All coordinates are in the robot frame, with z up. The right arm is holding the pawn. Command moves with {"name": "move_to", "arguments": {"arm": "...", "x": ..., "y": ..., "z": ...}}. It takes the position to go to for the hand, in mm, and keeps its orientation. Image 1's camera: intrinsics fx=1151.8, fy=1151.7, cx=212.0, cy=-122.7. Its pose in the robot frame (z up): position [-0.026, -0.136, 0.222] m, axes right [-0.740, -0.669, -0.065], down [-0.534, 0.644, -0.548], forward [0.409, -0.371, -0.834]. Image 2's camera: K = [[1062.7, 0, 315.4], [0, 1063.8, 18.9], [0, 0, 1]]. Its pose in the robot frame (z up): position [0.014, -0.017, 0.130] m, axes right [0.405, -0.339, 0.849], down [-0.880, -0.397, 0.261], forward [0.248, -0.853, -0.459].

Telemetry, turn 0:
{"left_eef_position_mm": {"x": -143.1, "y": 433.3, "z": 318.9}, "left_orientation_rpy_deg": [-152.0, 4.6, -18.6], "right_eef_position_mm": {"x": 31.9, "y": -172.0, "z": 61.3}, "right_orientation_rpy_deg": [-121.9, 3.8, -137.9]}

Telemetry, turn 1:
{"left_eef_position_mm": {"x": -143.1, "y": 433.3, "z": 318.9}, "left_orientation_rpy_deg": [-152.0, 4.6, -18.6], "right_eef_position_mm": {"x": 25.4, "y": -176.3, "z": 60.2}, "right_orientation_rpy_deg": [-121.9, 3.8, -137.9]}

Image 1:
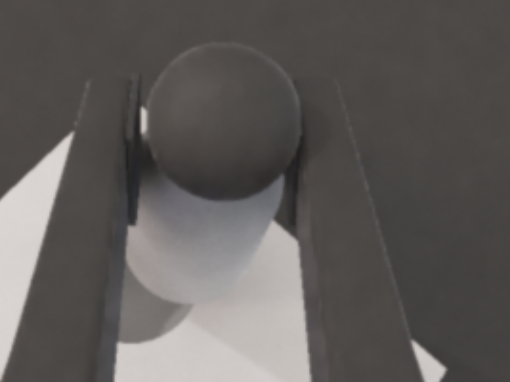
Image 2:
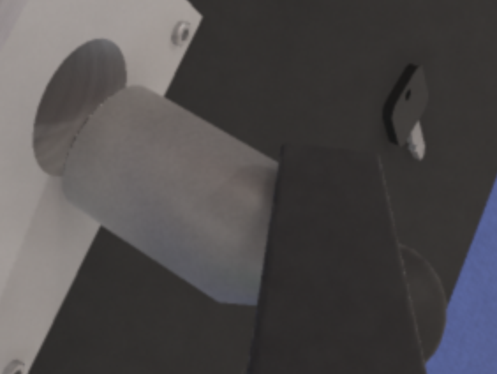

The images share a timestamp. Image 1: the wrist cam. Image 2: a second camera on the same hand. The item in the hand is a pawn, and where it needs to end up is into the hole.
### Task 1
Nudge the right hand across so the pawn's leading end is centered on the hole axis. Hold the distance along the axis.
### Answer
{"name": "move_to", "arguments": {"arm": "right", "x": 28.4, "y": -165.7, "z": 61.2}}
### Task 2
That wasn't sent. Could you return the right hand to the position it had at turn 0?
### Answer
{"name": "move_to", "arguments": {"arm": "right", "x": 31.9, "y": -172.0, "z": 61.3}}
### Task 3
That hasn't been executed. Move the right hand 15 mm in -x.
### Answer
{"name": "move_to", "arguments": {"arm": "right", "x": 10.4, "y": -176.3, "z": 60.2}}
